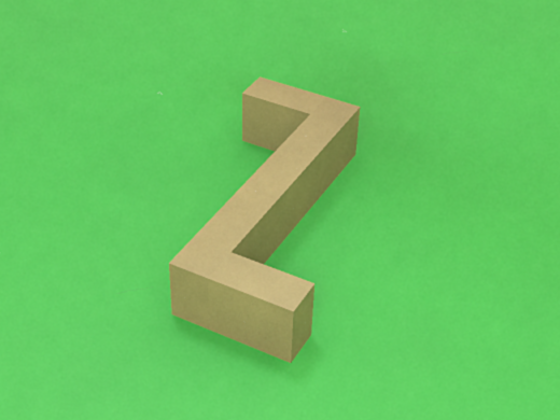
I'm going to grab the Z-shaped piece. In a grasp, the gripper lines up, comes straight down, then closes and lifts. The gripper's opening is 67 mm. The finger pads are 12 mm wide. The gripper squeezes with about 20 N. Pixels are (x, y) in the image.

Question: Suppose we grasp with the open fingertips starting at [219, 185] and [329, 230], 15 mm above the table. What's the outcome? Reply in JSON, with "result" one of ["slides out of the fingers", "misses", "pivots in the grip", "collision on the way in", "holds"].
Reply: {"result": "holds"}
